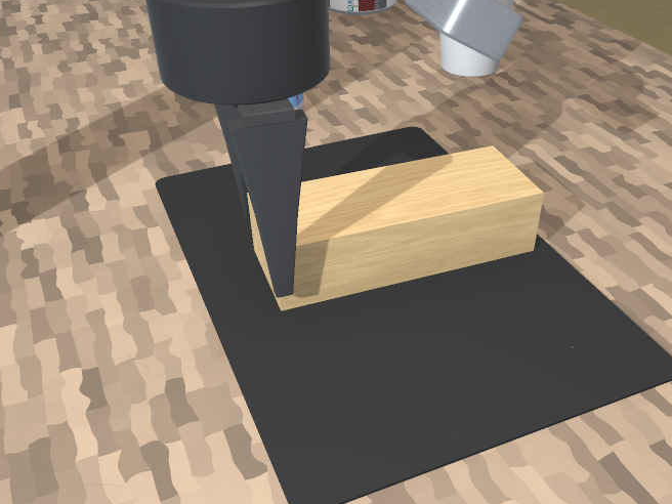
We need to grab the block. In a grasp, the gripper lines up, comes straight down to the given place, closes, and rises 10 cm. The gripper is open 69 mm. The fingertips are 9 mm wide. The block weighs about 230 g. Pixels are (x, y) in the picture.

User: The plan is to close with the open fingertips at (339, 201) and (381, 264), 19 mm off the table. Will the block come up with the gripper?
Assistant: Yes.
